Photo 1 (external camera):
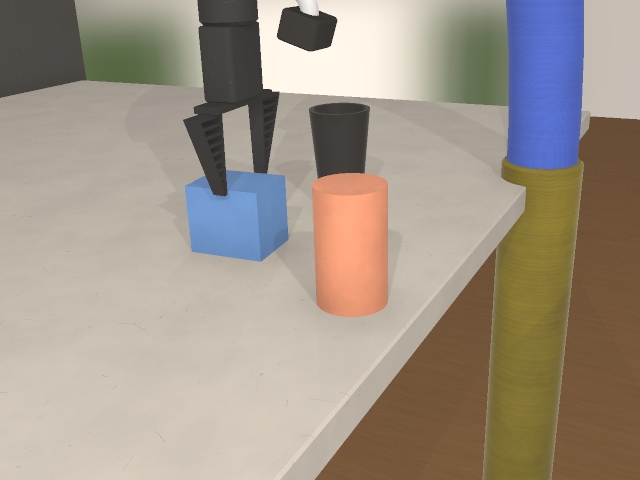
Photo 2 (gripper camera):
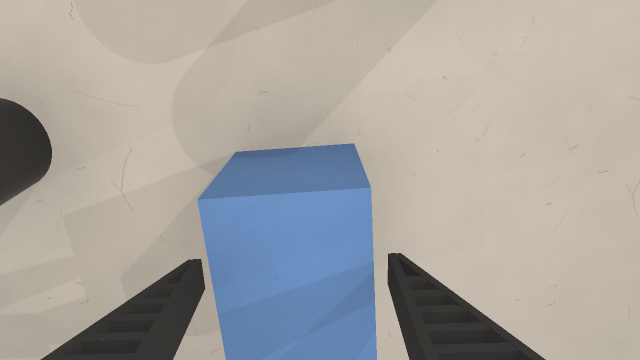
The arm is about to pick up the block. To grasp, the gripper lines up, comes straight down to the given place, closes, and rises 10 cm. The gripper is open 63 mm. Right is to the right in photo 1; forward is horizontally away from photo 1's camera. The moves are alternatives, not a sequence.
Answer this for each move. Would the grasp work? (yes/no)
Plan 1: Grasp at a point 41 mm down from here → yes
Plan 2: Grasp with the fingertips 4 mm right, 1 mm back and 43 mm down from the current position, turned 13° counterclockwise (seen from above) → yes
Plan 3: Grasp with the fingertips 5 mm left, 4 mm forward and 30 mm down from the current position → yes
